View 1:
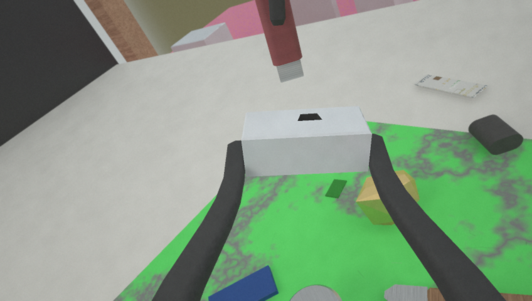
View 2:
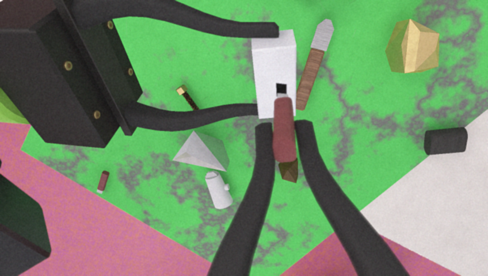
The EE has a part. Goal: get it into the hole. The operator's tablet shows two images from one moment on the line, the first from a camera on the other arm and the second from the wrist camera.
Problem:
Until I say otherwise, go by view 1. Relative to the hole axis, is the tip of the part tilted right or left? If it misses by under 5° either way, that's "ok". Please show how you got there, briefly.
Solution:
Tip at (291, 76)
10 mm back along its center line: (284, 48)
If it were straight, that would be at (290, 47)
The difference has a component of 5.9 px left
At about 3.1 px/mm, that's 5.9 / 3.1 = 1.9 mm
Its back end leans asin(1.9 / 10) = 11° that way, so its tip points right
=> right
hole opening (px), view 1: (309, 116)
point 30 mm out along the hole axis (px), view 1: (308, 32)
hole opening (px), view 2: (281, 89)
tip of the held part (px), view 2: (283, 99)
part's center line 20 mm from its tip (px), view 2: (284, 122)
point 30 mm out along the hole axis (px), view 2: (287, 130)
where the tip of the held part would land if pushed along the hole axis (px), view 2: (280, 80)
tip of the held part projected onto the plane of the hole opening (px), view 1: (293, 118)
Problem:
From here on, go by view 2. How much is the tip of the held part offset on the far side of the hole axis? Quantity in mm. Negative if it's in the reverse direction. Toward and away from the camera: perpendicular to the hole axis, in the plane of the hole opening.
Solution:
-5.9
